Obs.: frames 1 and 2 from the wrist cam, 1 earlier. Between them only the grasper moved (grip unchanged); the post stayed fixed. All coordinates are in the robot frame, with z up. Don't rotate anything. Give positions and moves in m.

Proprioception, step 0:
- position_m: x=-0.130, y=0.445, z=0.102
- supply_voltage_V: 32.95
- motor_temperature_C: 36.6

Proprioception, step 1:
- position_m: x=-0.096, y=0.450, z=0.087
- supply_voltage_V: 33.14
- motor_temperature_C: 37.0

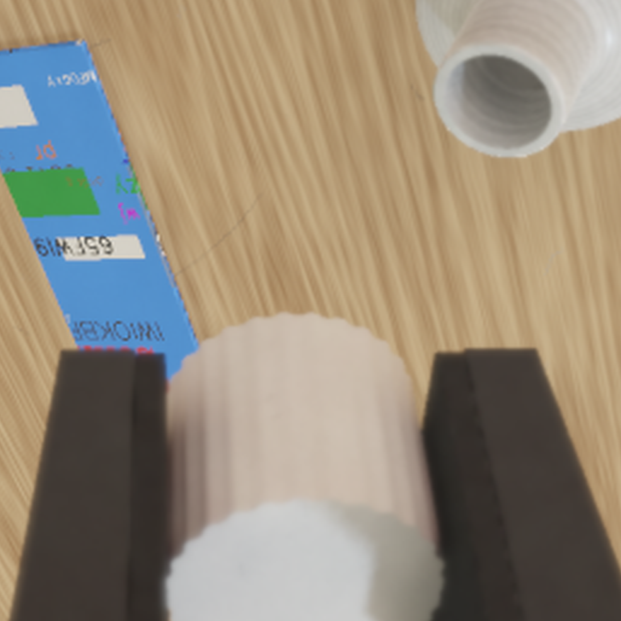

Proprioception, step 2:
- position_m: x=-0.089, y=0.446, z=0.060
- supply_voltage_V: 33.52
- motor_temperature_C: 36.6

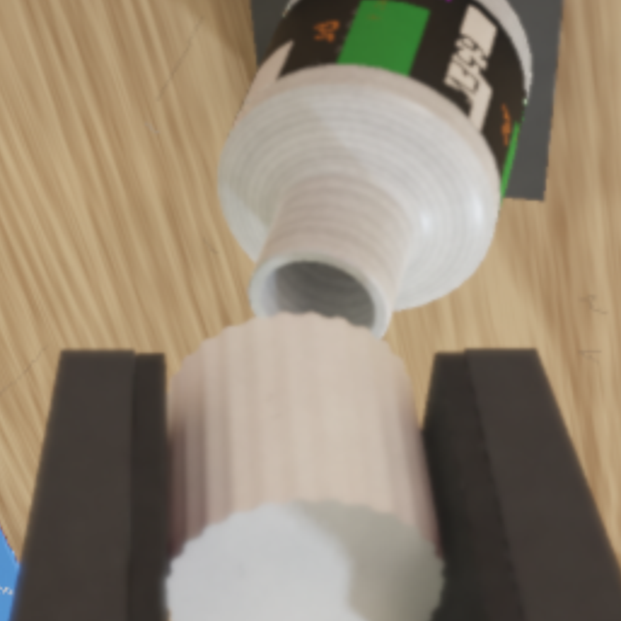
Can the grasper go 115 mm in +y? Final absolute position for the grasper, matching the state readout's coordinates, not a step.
x=-0.089, y=0.561, z=0.060
